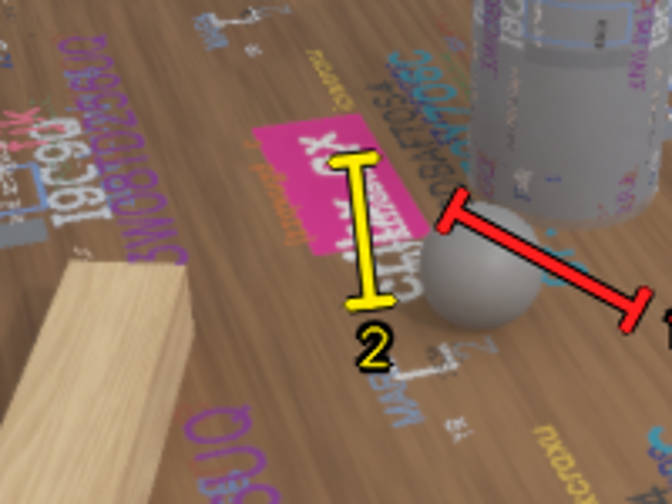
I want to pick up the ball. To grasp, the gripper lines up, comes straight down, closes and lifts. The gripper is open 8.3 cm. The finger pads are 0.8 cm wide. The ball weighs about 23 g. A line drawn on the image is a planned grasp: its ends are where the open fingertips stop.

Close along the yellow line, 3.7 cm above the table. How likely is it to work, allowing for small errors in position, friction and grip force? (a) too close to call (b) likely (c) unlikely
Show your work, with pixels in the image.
Open fingertips: (354, 160) and (370, 302)
Way in: clear.
Between the pads: nothing. They close 2.2 cm to the side of it.
Answer: c
